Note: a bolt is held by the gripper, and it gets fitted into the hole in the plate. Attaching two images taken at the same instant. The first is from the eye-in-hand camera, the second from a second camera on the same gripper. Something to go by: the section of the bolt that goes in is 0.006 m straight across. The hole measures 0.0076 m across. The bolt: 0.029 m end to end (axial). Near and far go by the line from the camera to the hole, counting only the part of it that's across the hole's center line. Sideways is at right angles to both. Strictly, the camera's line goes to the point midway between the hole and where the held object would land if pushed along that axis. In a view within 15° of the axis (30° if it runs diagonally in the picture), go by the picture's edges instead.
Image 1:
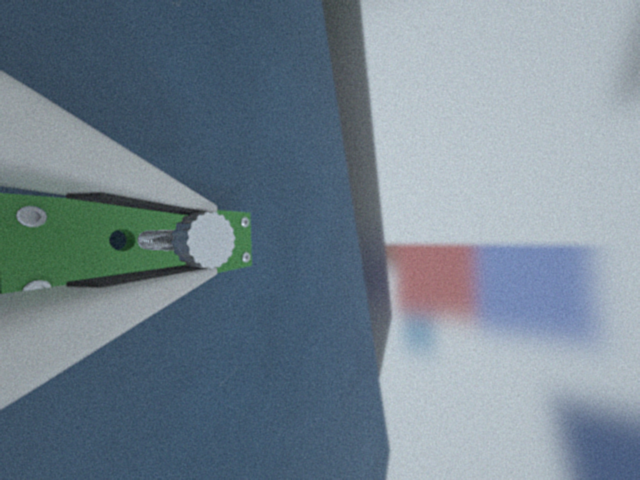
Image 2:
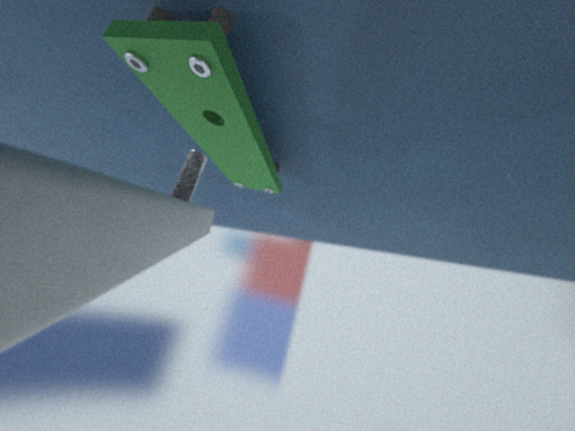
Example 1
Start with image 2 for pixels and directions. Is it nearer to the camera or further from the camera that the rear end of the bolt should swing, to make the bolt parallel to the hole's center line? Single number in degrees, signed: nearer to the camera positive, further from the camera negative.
0
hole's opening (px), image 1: (122, 240)
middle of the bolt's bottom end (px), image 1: (147, 240)
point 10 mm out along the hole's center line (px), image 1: (139, 240)
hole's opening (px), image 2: (213, 118)
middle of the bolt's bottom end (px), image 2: (198, 154)
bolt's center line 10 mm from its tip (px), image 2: (187, 182)
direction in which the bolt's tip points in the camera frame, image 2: [0.26, -0.94, 0.25]
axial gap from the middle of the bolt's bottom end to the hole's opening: 14 mm
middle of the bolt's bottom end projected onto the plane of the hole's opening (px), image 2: (213, 118)
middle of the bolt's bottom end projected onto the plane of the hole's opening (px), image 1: (122, 240)
